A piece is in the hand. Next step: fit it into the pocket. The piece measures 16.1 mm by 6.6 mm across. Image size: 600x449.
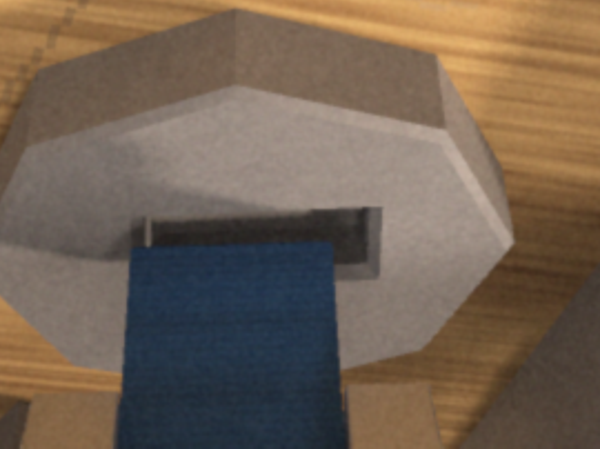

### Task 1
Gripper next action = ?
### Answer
Roll the piece 2 degrees counterclockwise, as seen from its rear end. Shift the piece 2.1 mm right and 0.9 mm farther from the camera. Then guide it straight in.
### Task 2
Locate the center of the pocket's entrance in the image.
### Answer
[257, 249]
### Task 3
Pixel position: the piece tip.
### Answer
[231, 263]
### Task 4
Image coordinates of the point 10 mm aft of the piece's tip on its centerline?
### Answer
[231, 390]
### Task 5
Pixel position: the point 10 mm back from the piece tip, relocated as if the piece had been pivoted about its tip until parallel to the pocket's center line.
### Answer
[230, 390]
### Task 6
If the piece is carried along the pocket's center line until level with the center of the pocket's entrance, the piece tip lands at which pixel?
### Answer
[231, 244]
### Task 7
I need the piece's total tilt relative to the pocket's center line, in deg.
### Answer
0
